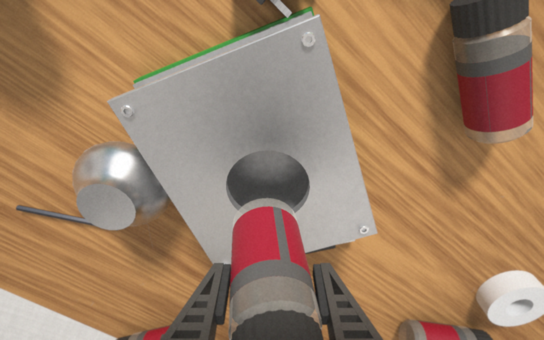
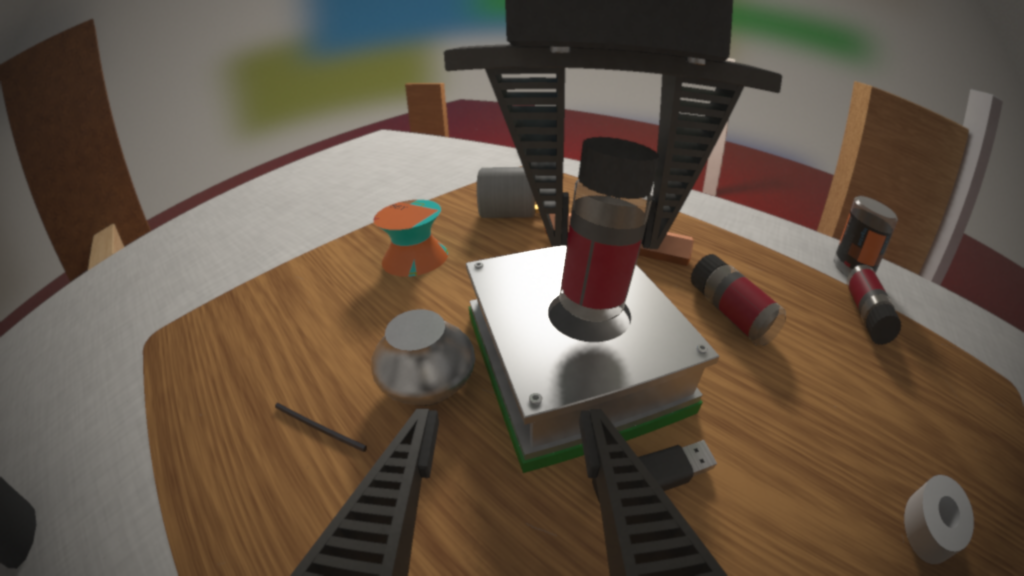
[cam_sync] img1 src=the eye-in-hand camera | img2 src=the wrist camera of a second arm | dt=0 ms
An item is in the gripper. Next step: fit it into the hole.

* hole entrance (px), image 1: (267, 188)
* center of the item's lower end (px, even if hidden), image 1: (264, 221)
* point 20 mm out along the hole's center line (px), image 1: (267, 218)
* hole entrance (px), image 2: (589, 313)
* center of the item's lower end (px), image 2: (590, 303)
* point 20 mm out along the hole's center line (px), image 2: (594, 272)
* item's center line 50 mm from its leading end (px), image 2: (616, 177)
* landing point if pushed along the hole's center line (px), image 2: (588, 326)
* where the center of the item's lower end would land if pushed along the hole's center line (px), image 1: (265, 204)

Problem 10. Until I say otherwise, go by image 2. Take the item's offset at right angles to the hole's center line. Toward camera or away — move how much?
8 mm away from the camera.

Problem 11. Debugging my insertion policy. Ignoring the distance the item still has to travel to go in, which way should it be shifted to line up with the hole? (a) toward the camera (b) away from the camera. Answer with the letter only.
b

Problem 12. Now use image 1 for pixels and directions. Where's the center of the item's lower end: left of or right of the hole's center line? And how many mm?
left, 1 mm

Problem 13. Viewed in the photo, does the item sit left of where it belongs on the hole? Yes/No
Yes
